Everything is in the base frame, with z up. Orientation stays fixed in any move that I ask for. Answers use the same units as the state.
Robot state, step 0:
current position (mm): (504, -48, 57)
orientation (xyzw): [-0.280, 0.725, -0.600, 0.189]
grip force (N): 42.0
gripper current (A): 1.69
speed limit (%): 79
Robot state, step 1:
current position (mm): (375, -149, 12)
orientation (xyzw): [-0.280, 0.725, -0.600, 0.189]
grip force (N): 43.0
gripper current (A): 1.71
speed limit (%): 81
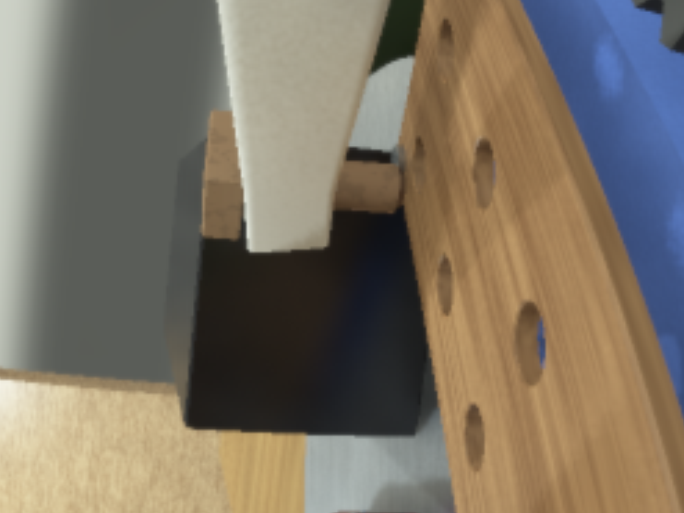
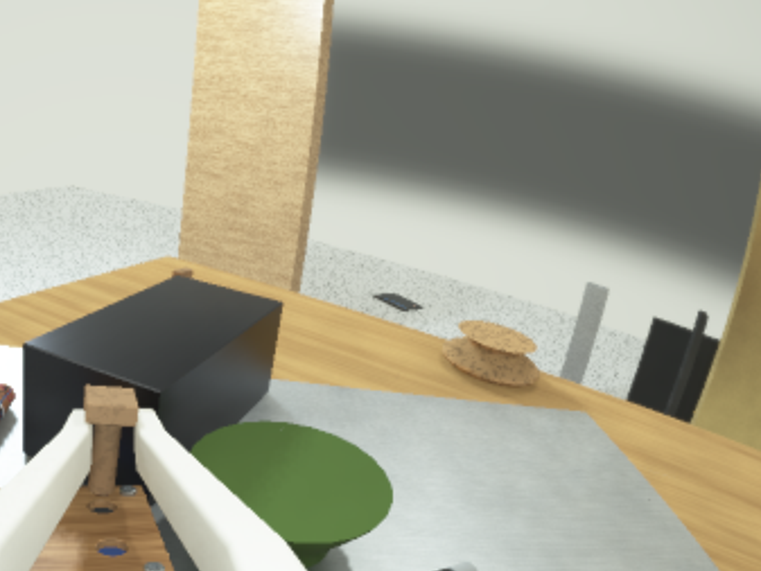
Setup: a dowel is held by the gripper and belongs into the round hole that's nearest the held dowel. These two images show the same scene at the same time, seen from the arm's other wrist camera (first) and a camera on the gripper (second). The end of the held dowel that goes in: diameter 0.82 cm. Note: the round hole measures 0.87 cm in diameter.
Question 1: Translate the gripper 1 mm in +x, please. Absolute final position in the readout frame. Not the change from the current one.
(376, -149, 12)
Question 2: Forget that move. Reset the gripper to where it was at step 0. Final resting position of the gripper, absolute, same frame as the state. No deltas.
(504, -48, 57)
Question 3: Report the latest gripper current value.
1.71 A
